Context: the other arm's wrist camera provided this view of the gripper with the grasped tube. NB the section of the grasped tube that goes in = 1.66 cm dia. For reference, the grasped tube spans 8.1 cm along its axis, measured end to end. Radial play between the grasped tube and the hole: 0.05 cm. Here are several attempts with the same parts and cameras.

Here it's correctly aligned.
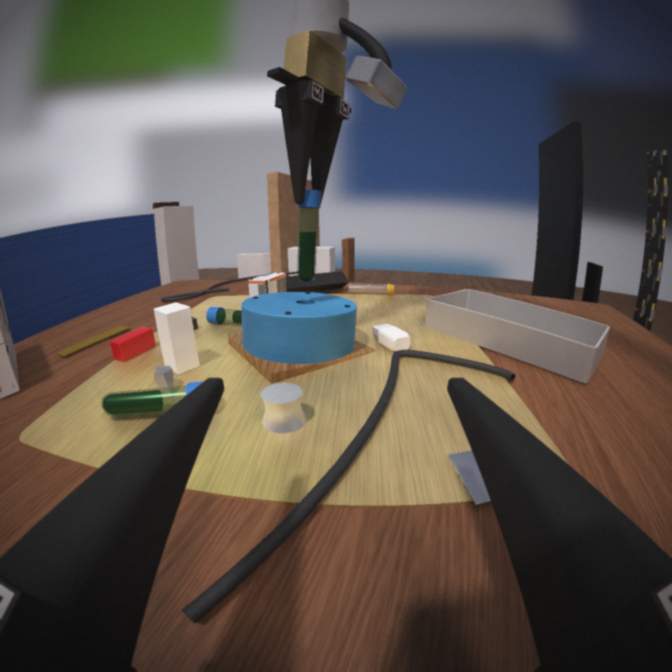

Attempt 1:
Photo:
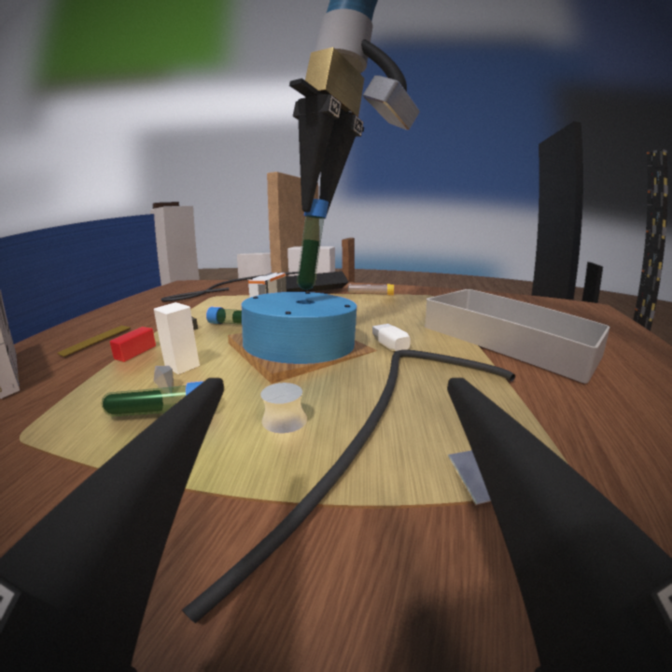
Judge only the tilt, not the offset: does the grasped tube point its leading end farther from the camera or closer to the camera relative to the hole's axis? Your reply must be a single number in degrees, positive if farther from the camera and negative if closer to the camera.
-4
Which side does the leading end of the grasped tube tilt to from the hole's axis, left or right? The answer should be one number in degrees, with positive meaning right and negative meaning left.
-6
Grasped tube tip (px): [305, 289]
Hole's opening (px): [305, 302]

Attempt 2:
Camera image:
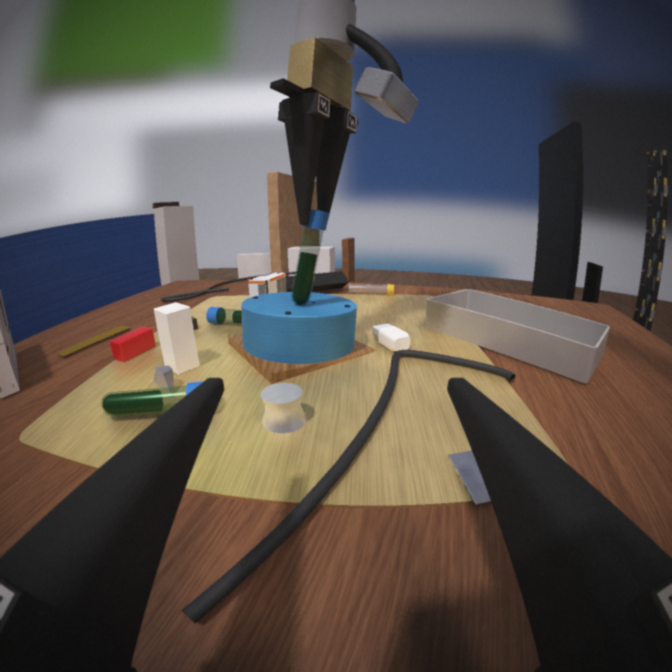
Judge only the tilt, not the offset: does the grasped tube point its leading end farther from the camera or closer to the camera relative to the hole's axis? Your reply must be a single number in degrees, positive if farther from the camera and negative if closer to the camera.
1
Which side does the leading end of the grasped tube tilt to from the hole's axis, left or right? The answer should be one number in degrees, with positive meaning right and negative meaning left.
-9
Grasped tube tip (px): [299, 305]
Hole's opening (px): [305, 302]
